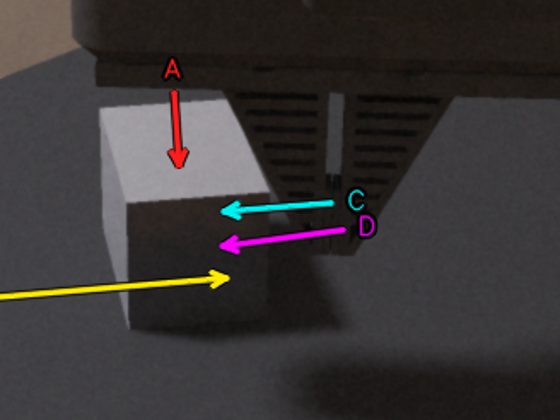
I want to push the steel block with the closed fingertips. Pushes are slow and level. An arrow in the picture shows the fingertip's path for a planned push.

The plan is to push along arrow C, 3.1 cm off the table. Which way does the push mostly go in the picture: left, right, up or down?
left

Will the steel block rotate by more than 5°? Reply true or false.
true
